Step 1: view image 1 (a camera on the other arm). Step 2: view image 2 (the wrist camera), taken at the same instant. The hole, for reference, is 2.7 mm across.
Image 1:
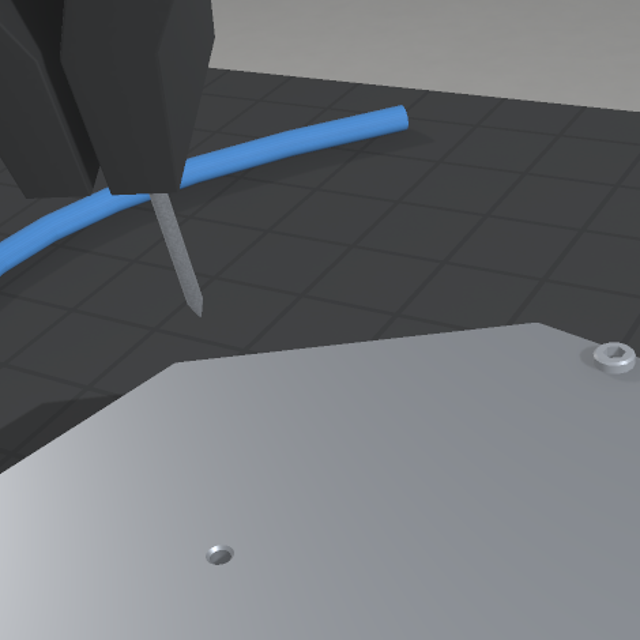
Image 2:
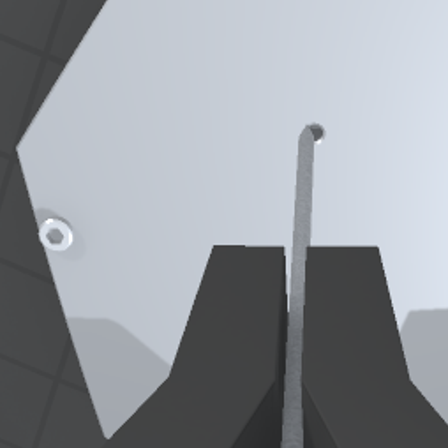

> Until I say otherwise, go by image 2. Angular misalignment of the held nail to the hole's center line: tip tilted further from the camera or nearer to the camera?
nearer

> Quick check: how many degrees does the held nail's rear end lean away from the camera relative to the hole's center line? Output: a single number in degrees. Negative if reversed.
18

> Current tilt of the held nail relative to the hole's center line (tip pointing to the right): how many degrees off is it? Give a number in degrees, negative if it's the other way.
-2

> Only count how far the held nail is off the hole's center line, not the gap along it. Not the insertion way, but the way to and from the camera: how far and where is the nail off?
10 mm too close to the camera

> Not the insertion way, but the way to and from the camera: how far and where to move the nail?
10 mm farther from the camera
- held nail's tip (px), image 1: (200, 316)
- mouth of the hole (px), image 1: (219, 554)
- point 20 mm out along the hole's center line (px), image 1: (194, 426)
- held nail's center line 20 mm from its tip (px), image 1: (159, 197)
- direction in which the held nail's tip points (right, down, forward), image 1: [0.17, 0.62, 0.76]
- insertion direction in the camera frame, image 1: [0.13, 0.84, 0.53]
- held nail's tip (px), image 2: (307, 125)
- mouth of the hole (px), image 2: (313, 133)
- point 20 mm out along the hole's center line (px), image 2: (310, 177)
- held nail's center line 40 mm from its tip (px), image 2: (295, 374)
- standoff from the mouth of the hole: 29 mm
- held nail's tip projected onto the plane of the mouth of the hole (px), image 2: (312, 70)
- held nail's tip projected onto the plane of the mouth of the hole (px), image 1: (235, 502)
